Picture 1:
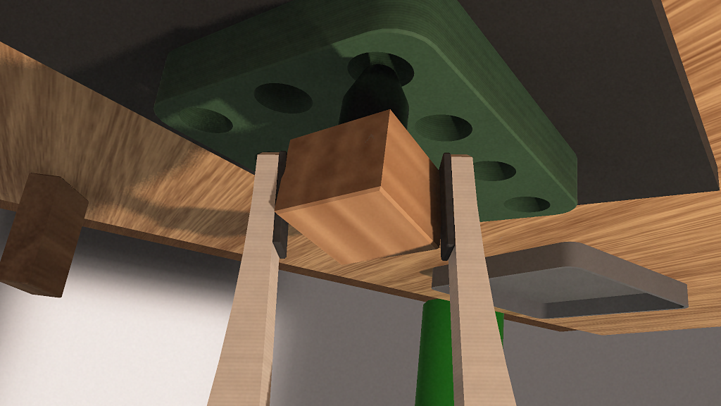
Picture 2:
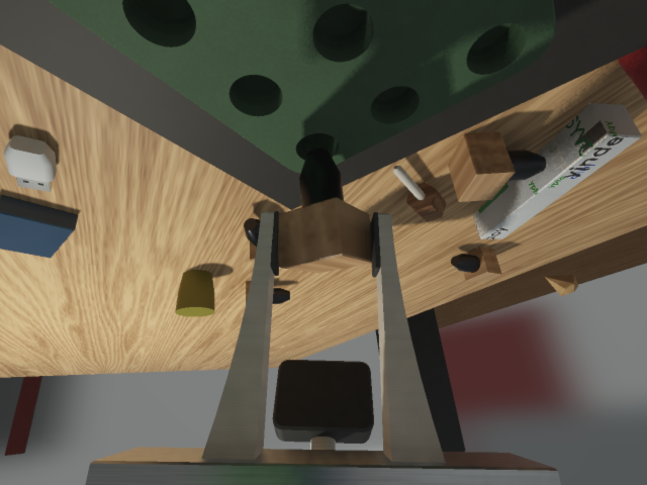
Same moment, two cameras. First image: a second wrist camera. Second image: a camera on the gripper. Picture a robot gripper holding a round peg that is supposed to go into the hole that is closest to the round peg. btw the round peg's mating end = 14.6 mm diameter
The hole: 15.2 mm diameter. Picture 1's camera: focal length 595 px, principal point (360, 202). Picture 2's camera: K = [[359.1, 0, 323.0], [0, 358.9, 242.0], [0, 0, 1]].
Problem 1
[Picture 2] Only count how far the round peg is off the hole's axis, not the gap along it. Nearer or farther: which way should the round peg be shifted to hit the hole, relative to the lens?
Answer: Nearer
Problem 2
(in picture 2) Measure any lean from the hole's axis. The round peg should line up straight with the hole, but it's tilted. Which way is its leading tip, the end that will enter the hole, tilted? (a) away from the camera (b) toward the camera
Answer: b
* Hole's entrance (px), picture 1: (380, 71)
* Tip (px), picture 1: (379, 76)
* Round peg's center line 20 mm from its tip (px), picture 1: (369, 148)
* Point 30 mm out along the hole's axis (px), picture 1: (365, 194)
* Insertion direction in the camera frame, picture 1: [0.12, -0.94, 0.33]
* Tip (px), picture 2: (318, 154)
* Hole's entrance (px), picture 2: (317, 148)
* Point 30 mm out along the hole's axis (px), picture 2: (325, 223)
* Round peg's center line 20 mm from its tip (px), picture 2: (323, 207)
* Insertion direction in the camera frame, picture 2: [-0.09, -0.90, 0.42]
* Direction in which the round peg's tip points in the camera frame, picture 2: [-0.09, -0.97, 0.23]
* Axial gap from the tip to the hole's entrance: 1.9 mm
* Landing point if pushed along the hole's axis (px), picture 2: (317, 149)
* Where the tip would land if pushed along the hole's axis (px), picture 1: (380, 69)
